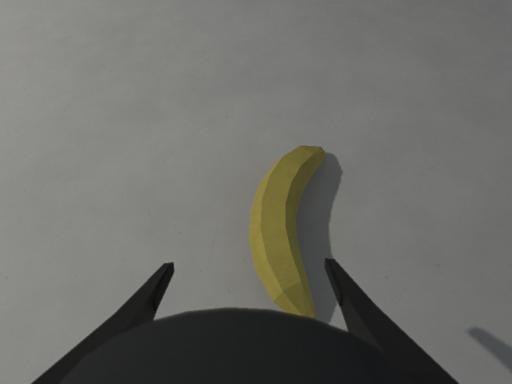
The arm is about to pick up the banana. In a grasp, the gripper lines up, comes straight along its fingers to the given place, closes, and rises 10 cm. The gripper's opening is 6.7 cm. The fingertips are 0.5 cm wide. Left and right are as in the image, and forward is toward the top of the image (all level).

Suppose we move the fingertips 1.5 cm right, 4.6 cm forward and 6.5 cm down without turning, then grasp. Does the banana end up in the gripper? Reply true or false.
true
